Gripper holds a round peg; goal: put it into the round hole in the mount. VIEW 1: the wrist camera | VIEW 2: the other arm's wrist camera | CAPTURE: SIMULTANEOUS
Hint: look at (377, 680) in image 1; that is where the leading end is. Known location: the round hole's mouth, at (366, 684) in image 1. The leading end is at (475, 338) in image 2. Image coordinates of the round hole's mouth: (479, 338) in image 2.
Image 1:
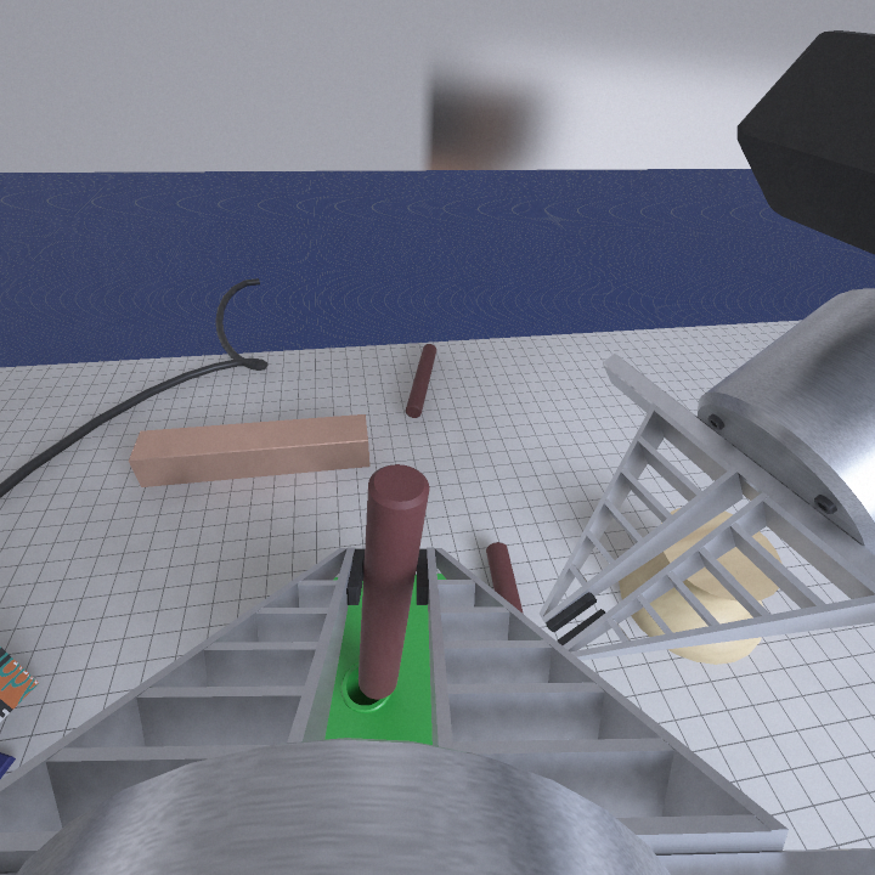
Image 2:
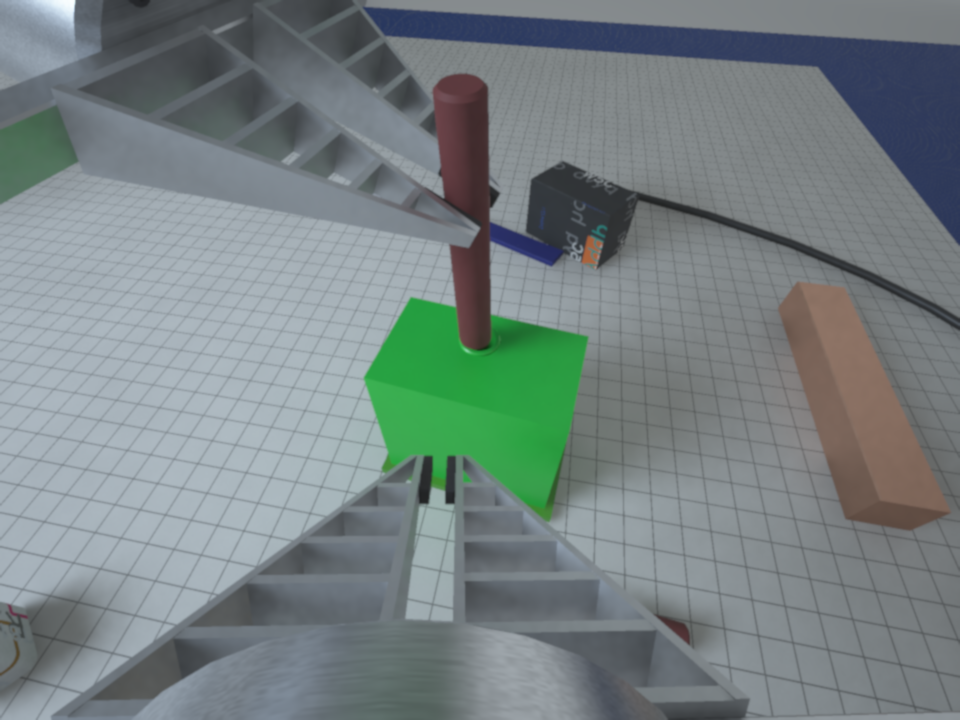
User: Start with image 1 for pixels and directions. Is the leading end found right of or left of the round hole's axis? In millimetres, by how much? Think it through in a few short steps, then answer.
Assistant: Leading end at (377, 680), round hole at (366, 684)
Gap along the axis ≈ 3.7 mm
Pushed straight in, it lands at (378, 685)
Its miss has a component of 11.5 px right
Scale that way ≈ 3.49 px/mm
Offset = 11.5 / 3.49 = 3.3 mm
Final answer: 3.3 mm right
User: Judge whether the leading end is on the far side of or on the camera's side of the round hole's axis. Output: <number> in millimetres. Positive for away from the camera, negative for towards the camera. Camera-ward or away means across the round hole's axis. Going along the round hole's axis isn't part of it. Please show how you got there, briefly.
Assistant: Image 1: leading end at (377, 680), round hole at (366, 684)
Image 2: leading end at (475, 338), round hole at (479, 338)
Let g be the gap along the axis, d the offset away from image 1's camera, and s the offset to the right in image 1
s ≈ 3.3 mm
In image 1 it looks 0.5 mm out along the axis: 0.4 g + 0.91 d - 0.02 s = 0.5
In image 2 it looks 0.2 mm out along the axis: 0.66 g - 0.12 d - 0.74 s = 0.2
Solving: g = 3.8 mm, d = -1.1 mm
Final answer: -1.1
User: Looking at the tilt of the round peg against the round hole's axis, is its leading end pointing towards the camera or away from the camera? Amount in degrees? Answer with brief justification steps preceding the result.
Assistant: If it were straight, the round peg would be seen about 24° from end-on
It's seen about 23° from end-on
Its top leans 24 - 23 = 1° towards the camera, so its leading end points away from the camera
Final answer: 1 degree away
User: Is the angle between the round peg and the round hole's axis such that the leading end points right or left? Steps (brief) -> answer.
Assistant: Leading end at (377, 680)
50 mm back along its center line: (388, 582)
If it were straight, that would be at (369, 580)
The difference has a component of 18.3 px right
At about 4.53 px/mm, that's 18.3 / 4.53 = 4.0 mm
Its top leans asin(4.0 / 50) = 5° that way, so its leading end points left
Final answer: Left
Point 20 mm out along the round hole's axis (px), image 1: (362, 651)
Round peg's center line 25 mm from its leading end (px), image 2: (472, 288)
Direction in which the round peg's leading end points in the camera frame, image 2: [0.03, 0.57, 0.82]
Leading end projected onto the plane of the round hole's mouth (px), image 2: (475, 344)
